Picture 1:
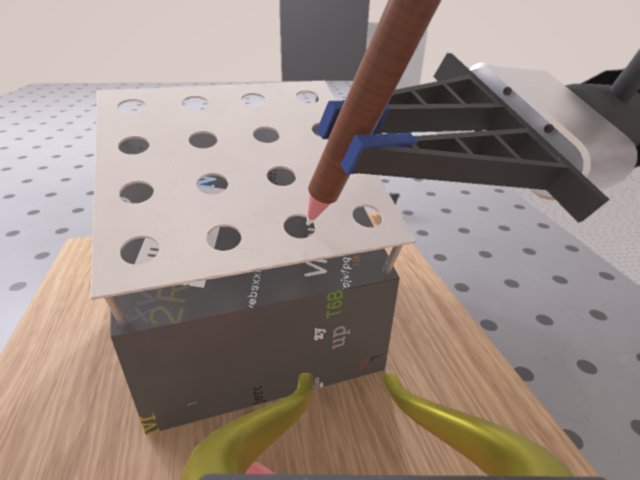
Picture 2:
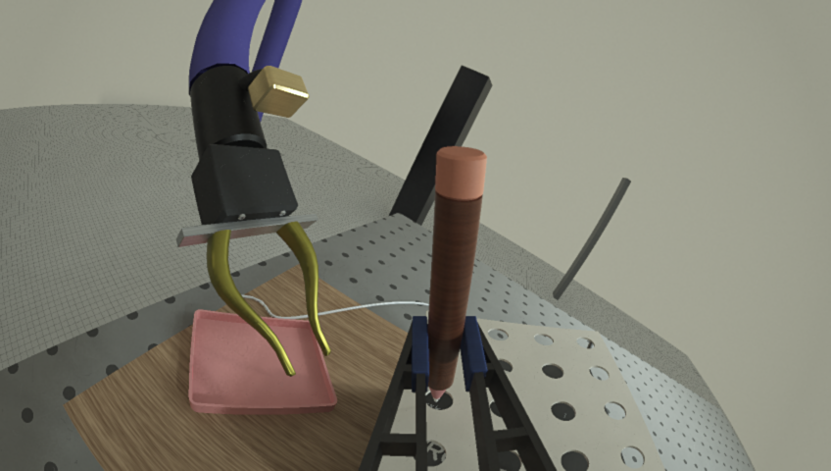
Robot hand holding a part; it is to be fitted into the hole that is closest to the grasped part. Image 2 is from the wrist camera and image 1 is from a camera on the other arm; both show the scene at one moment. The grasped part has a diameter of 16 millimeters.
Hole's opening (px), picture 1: (299, 225)
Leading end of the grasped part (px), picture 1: (308, 224)
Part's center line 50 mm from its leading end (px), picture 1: (342, 151)
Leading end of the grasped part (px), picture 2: (435, 400)
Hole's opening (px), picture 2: (439, 399)
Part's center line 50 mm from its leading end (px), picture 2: (442, 348)
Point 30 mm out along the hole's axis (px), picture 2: (446, 363)
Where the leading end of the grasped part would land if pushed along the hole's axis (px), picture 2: (435, 403)
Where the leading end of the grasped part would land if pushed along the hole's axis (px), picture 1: (307, 227)

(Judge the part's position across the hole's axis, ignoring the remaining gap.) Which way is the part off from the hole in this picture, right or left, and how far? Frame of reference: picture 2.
Left, 1.6 mm

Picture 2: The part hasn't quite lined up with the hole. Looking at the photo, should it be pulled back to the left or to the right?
It should be pulled back to the right.

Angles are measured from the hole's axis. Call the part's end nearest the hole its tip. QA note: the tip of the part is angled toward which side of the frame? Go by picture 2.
Right

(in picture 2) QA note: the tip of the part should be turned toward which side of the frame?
Left

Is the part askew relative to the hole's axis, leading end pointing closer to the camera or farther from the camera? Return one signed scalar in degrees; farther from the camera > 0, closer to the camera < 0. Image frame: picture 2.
12

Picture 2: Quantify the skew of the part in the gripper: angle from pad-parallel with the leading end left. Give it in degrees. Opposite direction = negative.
0

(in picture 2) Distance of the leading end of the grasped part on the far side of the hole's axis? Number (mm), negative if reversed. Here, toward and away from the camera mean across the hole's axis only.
-4.0
